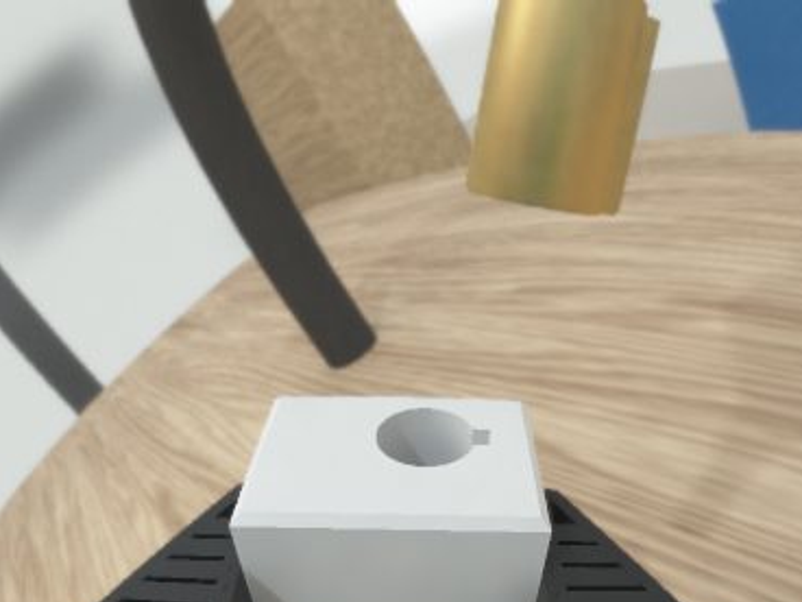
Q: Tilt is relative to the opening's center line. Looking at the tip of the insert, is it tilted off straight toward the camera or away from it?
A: Toward
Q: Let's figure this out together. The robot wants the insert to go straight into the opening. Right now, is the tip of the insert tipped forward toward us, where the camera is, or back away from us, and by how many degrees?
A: Forward toward us, 8 degrees.
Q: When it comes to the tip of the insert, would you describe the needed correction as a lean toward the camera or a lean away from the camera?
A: Away
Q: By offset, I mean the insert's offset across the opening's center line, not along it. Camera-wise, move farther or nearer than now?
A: Farther
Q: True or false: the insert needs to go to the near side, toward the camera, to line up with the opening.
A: False
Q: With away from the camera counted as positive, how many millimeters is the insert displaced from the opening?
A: -9.0 mm
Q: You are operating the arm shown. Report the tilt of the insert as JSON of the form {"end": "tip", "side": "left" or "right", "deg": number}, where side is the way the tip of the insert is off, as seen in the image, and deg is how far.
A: {"end": "tip", "side": "left", "deg": 4}
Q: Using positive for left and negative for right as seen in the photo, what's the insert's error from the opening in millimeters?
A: -11.8 mm
